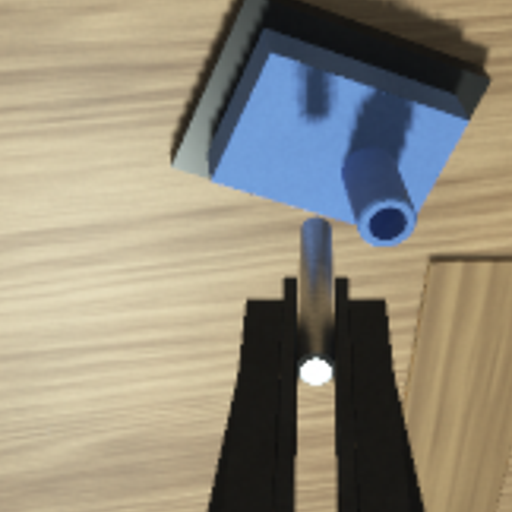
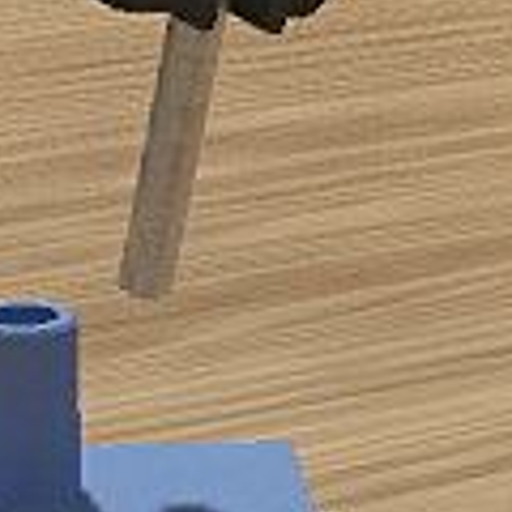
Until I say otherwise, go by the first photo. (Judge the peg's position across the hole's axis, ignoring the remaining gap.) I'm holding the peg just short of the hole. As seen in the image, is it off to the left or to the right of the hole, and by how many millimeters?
To the left, 9.5 mm

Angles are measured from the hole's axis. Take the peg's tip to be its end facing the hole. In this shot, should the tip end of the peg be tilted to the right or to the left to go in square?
It should be tilted to the left.

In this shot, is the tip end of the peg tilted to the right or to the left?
It's tilted to the right.

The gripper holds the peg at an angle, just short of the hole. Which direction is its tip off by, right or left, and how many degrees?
Right, 6 degrees

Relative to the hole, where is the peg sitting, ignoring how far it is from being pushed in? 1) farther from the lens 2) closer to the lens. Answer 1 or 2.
2

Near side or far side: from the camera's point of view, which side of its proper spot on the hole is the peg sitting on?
Near side

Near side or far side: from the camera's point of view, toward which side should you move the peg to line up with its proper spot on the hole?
Far side

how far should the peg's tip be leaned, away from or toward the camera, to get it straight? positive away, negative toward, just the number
-9°

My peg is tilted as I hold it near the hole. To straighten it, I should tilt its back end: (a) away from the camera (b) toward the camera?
a

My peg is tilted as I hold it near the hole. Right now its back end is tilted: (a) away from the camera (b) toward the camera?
b
